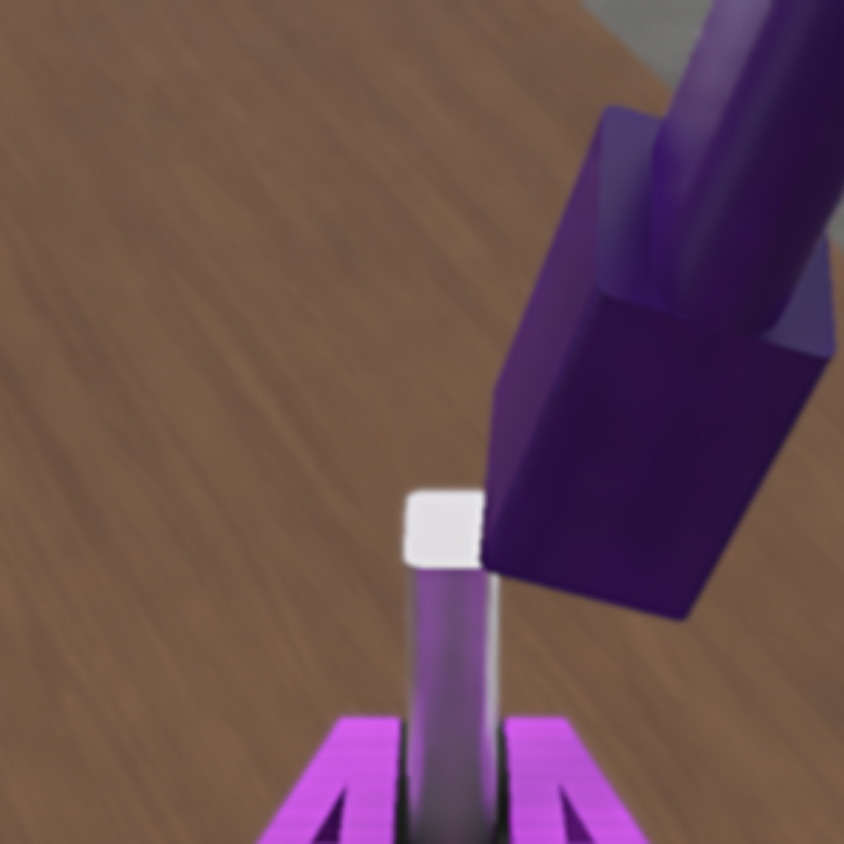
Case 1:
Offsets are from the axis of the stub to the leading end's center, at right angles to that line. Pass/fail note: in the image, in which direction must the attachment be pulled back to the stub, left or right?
Left
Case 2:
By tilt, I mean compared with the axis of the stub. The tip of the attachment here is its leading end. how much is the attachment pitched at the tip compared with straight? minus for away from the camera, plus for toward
-14°
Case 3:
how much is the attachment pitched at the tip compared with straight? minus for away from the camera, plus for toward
-14°
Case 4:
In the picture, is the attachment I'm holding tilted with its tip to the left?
Yes
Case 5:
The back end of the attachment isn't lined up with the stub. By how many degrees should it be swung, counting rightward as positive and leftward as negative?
-17°
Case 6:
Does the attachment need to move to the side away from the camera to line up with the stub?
Yes
